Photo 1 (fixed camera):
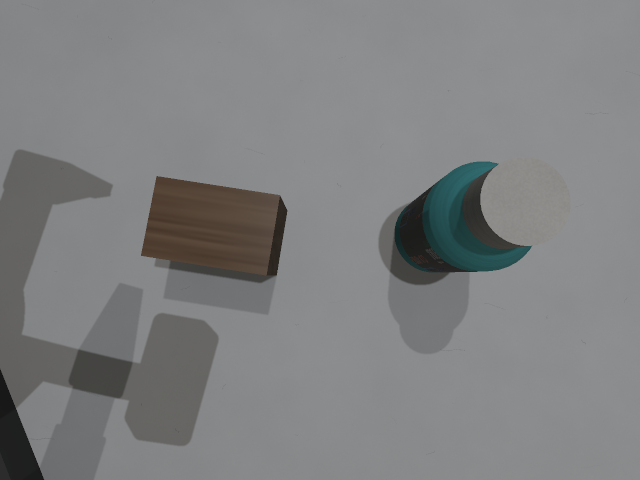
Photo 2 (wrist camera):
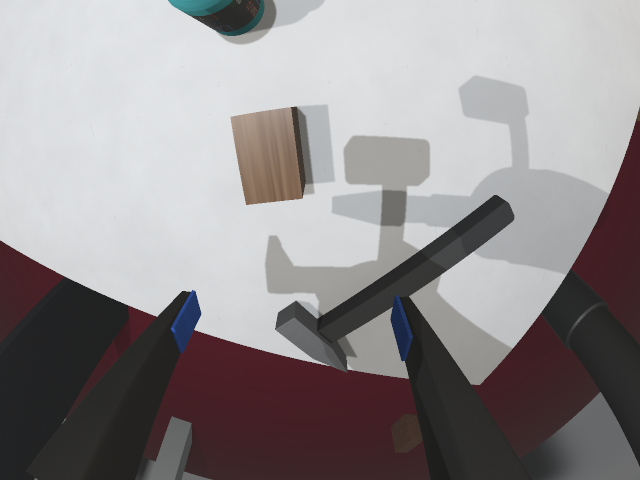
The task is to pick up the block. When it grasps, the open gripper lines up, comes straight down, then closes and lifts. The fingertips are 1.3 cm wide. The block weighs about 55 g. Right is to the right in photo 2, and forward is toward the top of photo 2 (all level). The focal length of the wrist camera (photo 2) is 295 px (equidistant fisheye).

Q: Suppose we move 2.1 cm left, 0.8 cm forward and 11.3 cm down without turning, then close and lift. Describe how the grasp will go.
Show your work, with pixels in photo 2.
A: Open fingertips: [224, 198] and [331, 198]
Their height above the table: 1.4 cm
Way in: clear.
The fingers overlap it by 2.9 cm from their tips.
They meet a corner or a slope.
That's too steep for friction to hold.
Answer: It slips out as the fingers close.
